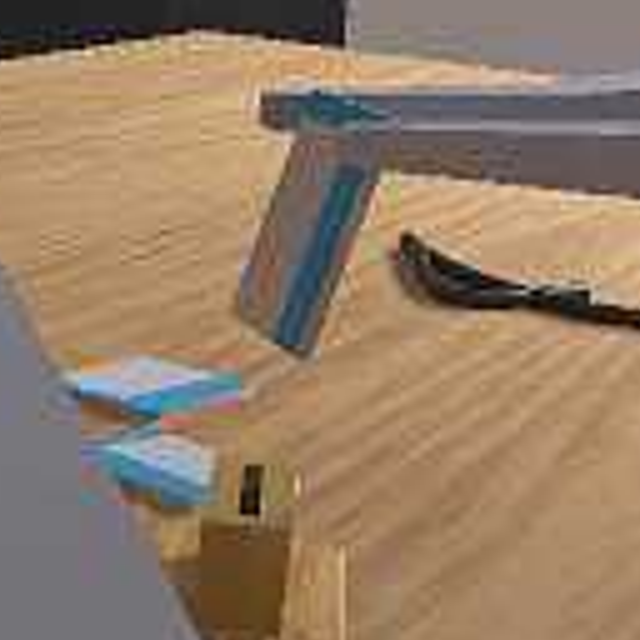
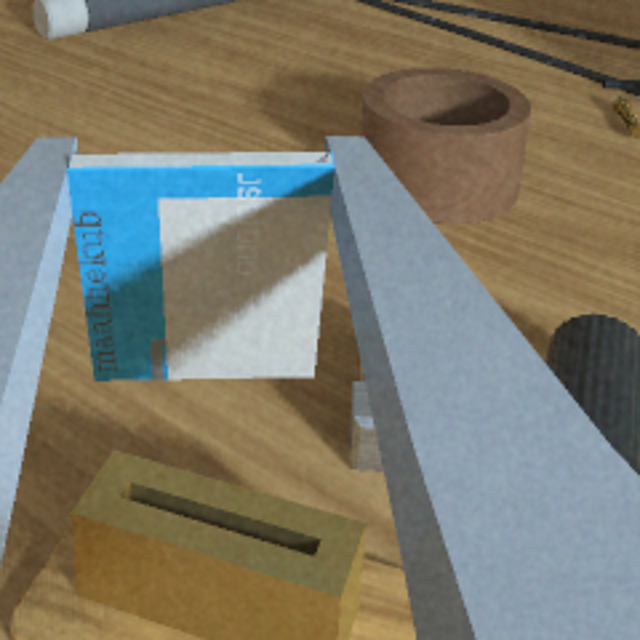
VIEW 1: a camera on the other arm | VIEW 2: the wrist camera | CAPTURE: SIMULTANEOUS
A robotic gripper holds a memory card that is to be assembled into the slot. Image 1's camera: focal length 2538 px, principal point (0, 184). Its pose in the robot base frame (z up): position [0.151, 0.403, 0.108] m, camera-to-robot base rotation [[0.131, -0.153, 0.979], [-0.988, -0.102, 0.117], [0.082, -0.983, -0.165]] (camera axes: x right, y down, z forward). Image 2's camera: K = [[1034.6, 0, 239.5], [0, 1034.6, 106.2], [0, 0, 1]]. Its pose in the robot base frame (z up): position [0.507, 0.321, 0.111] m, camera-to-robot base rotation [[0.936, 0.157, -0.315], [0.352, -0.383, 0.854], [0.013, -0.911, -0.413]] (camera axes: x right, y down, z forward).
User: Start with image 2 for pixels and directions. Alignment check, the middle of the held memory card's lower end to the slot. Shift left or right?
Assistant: right
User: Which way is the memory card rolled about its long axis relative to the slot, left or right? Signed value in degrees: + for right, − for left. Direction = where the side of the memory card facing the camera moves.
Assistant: 23
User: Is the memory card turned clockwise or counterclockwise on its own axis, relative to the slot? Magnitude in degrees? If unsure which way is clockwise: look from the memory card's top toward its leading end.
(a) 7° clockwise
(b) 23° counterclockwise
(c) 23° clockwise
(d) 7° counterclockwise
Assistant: b
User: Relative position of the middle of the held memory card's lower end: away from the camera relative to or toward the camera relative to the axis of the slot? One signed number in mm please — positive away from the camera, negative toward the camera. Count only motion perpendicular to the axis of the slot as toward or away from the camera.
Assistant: 0.6
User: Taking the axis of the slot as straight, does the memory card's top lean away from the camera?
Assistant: no
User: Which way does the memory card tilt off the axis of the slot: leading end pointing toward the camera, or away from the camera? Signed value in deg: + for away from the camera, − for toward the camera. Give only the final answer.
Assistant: 16
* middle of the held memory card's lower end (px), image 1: (267, 337)
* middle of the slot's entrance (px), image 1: (251, 489)
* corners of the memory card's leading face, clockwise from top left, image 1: (228, 312), (241, 317), (308, 363), (294, 358)
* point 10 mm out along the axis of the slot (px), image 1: (258, 415)
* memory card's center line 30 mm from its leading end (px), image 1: (349, 118)
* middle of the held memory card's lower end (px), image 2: (204, 371)
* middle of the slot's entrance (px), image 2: (218, 517)
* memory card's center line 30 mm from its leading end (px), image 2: (201, 175)
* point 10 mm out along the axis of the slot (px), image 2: (218, 452)
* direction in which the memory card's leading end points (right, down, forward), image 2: [-0.01, 0.76, 0.64]
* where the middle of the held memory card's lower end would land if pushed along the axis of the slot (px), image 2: (204, 513)
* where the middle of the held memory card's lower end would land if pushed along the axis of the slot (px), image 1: (251, 493)
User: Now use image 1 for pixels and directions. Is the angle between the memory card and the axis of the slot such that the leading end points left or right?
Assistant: left
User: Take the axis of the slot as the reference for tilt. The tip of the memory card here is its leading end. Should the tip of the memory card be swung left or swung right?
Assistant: It should be swung right.
